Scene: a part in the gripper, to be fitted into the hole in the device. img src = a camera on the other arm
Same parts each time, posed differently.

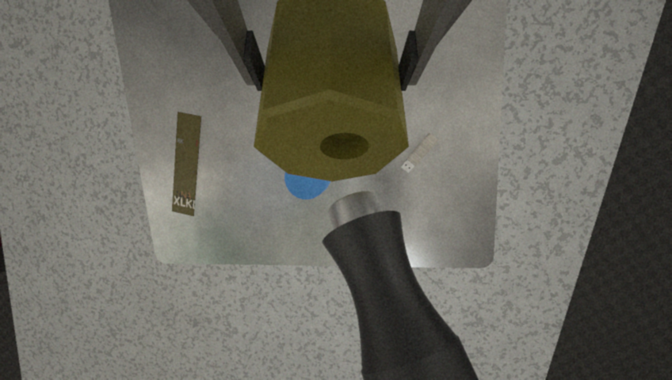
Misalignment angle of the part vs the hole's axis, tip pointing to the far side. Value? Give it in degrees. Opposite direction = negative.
2
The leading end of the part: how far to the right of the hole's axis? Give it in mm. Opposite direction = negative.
2.0
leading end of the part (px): [351, 203]
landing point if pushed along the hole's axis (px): [350, 147]
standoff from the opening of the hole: 19.8 mm

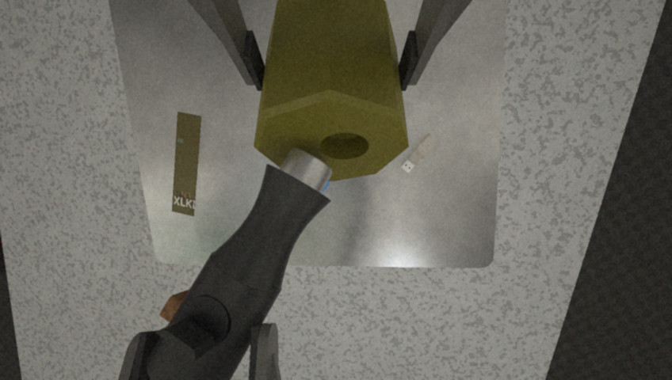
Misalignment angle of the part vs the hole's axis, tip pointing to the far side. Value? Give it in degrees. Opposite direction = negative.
-17
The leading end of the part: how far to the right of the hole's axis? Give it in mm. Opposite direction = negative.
-10.3
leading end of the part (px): [312, 160]
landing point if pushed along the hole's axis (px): [313, 149]
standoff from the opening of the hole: 4.1 mm
